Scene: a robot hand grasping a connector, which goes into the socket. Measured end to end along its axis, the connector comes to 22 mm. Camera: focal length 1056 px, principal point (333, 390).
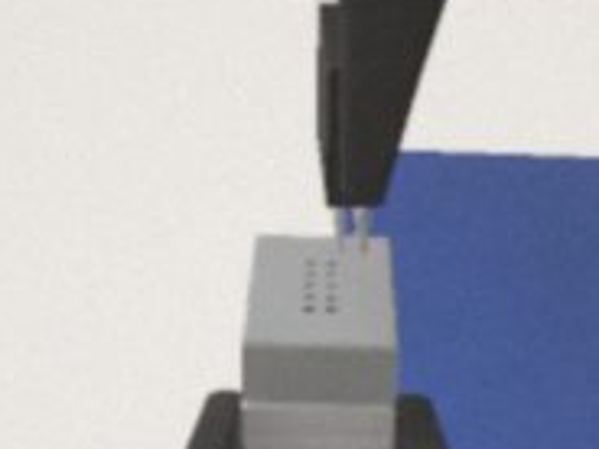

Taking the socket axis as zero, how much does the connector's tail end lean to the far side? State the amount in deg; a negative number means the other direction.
-9
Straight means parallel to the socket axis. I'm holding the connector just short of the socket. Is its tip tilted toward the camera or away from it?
Away from the camera.
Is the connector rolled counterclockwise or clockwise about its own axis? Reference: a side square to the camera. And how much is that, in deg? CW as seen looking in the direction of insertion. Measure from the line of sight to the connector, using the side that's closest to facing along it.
6° counterclockwise
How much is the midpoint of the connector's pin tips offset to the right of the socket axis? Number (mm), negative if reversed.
2.7
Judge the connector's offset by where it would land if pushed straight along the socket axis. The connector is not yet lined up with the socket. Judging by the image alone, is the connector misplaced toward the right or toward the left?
Toward the right
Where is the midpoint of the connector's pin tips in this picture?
(347, 222)
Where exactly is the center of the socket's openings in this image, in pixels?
(321, 285)
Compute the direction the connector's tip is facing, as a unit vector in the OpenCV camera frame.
[-0.02, 0.70, 0.72]
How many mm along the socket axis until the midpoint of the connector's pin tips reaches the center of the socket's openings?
8.1 mm
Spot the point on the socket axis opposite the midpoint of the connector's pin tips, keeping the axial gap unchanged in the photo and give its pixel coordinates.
(322, 222)
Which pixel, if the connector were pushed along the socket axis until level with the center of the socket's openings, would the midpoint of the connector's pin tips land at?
(344, 285)
